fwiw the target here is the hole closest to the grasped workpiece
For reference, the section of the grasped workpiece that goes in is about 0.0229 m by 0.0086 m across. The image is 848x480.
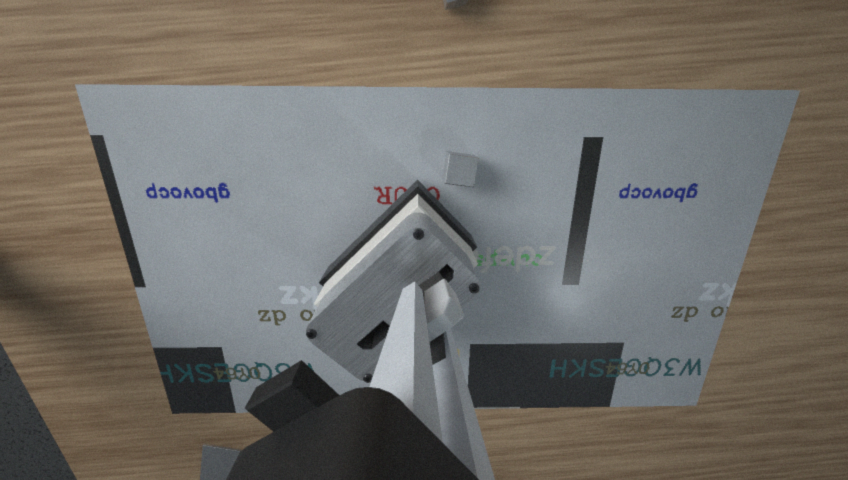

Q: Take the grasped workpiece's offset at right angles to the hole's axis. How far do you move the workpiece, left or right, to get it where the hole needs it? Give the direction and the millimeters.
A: 6.9 mm right
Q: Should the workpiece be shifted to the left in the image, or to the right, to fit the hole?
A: It should be shifted to the right.
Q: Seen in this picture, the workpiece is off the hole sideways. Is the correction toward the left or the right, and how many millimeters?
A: Toward the right, 6.9 mm
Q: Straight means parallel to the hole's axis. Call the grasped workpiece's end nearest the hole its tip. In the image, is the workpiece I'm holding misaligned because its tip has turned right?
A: No
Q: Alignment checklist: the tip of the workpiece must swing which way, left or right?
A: right
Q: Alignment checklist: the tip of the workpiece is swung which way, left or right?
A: left
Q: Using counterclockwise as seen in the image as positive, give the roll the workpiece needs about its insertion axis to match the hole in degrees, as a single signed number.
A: 9
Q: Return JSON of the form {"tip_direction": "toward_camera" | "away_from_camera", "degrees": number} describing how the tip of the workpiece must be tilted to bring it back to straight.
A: {"tip_direction": "toward_camera", "degrees": 5}
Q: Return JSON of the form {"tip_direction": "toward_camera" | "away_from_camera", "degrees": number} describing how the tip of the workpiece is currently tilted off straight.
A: {"tip_direction": "away_from_camera", "degrees": 5}
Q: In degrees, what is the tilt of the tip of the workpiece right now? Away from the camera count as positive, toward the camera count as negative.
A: +5°
